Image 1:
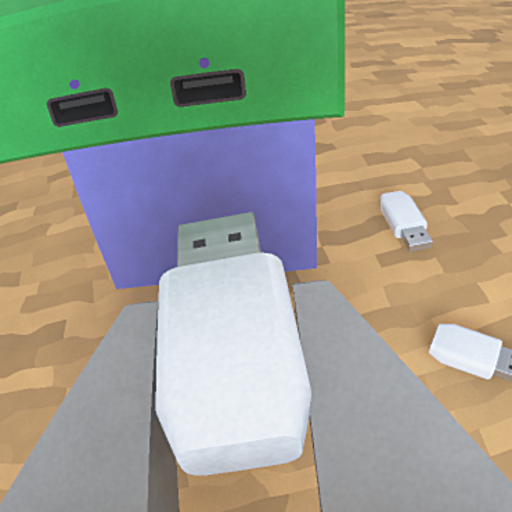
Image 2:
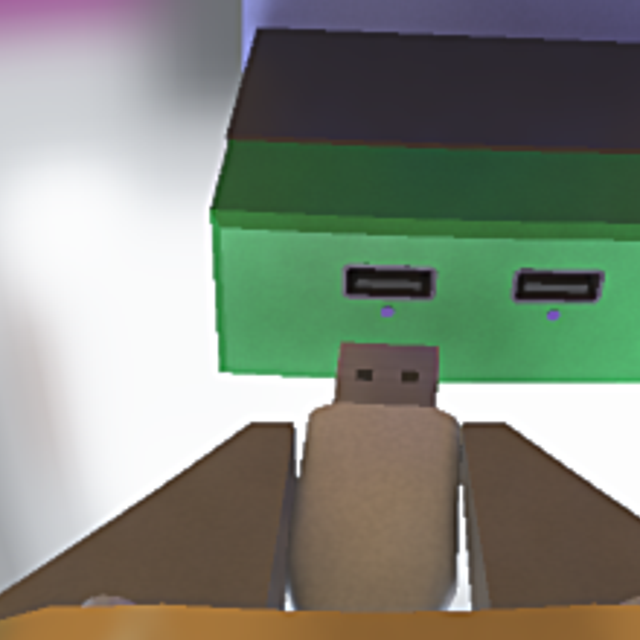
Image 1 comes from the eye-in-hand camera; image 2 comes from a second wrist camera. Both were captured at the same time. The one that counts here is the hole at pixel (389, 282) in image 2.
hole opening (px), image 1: (208, 88)
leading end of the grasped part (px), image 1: (217, 228)
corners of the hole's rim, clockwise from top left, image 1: (173, 80), (240, 71), (242, 96), (177, 104)
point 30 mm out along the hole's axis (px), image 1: (204, 177)
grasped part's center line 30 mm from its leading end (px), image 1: (232, 387)
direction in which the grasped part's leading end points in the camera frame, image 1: [-0.12, -0.66, 0.75]
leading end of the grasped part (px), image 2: (389, 355)
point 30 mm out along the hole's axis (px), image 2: (389, 422)
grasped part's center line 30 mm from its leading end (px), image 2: (372, 557)
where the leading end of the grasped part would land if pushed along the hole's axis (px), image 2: (389, 223)
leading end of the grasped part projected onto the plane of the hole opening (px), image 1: (217, 134)

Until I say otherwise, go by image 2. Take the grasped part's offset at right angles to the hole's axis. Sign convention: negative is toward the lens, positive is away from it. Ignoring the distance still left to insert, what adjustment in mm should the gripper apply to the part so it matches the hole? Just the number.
10.7

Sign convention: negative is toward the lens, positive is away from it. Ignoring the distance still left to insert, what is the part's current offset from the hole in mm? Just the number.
-10.7

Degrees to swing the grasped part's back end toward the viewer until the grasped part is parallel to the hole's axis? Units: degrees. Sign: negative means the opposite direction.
3

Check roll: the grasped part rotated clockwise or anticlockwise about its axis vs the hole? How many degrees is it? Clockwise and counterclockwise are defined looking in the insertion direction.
anticlockwise, 2 deg
